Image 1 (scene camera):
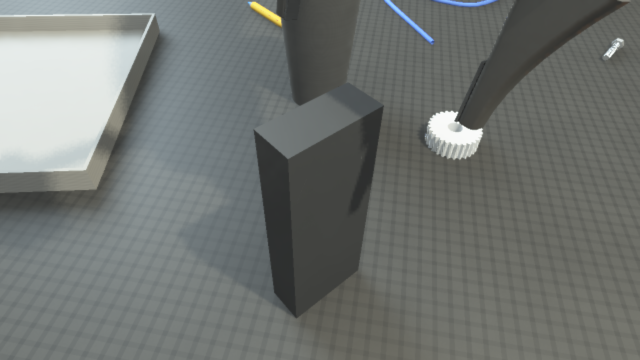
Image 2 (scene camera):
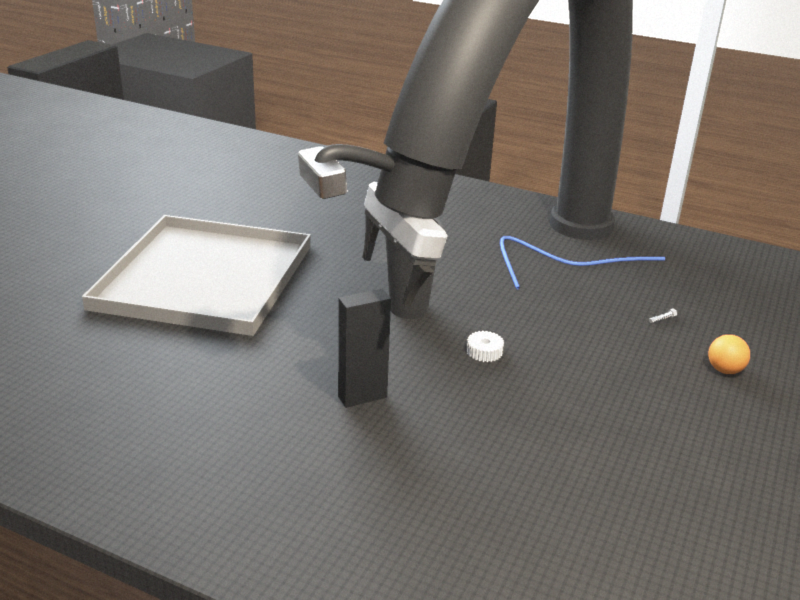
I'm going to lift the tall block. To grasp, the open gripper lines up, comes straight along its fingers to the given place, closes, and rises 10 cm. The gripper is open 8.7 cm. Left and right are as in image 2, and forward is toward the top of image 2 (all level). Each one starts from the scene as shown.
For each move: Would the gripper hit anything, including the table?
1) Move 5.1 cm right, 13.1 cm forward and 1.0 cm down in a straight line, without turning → No.
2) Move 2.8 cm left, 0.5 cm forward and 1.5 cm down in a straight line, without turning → No.
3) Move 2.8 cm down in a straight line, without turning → No.
